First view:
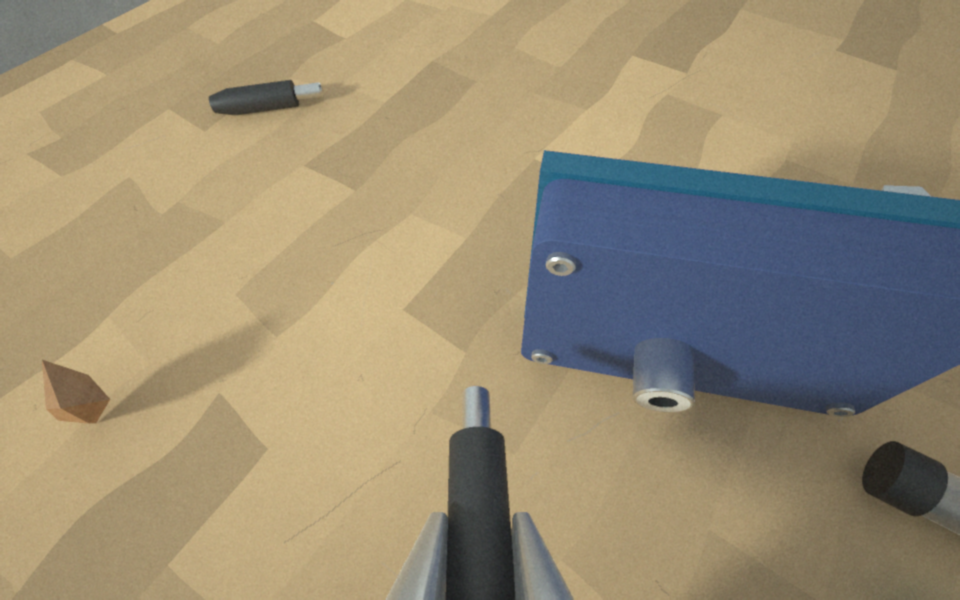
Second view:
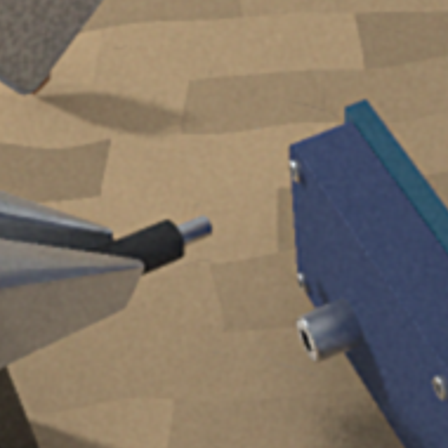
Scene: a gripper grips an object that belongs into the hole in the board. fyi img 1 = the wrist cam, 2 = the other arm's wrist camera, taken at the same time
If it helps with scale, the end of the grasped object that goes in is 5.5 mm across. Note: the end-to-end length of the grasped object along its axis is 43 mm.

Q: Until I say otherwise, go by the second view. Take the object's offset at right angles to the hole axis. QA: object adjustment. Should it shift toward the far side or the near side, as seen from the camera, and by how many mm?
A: Near side, 18.1 mm
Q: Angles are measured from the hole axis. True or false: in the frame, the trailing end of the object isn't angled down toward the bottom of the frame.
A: False
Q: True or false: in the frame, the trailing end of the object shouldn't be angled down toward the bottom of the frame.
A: True
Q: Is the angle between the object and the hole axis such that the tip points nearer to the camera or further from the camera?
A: Further
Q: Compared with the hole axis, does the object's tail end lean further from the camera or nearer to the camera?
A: Nearer
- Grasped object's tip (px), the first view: [475, 390]
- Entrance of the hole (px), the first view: [662, 402]
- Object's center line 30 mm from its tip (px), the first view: [479, 555]
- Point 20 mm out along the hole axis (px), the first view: [662, 502]
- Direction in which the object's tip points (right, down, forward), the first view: [-0.03, -0.69, 0.72]
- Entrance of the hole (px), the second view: [306, 340]
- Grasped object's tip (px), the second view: [208, 225]
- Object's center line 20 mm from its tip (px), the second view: [142, 252]
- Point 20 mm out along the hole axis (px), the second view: [231, 372]
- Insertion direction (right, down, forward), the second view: [0.90, -0.41, 0.16]
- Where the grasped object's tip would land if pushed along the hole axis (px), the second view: [237, 213]
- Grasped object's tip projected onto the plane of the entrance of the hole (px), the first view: [483, 354]
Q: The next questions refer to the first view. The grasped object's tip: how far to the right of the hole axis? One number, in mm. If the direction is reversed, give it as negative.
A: -37.3
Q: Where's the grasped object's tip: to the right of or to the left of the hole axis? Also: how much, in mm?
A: Left, 37.3 mm
